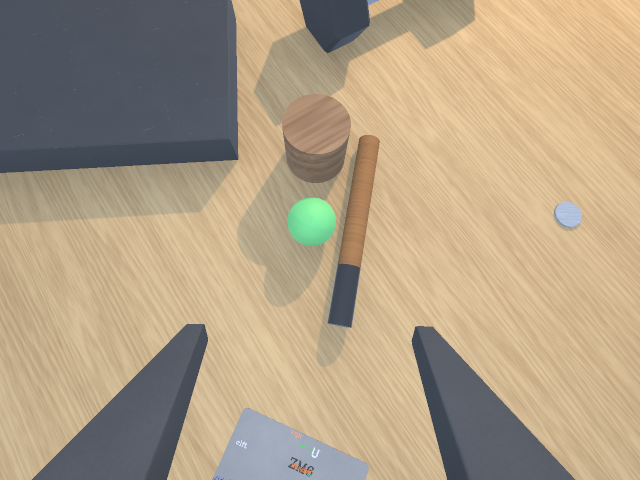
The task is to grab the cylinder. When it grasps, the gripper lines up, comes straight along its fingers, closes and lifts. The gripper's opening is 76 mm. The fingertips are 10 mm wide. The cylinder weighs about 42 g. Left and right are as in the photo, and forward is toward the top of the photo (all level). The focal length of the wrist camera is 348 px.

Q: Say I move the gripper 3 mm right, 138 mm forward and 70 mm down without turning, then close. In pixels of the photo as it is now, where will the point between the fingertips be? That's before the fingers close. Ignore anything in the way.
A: (316, 119)

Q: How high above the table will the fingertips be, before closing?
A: 41 mm

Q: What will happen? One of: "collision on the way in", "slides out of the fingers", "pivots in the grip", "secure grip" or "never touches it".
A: secure grip

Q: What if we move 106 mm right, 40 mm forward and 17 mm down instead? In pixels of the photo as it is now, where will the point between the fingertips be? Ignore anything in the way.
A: (545, 241)

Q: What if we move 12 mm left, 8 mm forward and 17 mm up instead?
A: (274, 307)

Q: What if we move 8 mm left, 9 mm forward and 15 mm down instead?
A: (291, 309)

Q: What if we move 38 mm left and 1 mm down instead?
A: (207, 332)

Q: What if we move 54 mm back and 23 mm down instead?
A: (309, 475)

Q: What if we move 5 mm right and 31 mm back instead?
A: (325, 424)

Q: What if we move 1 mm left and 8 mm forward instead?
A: (306, 311)
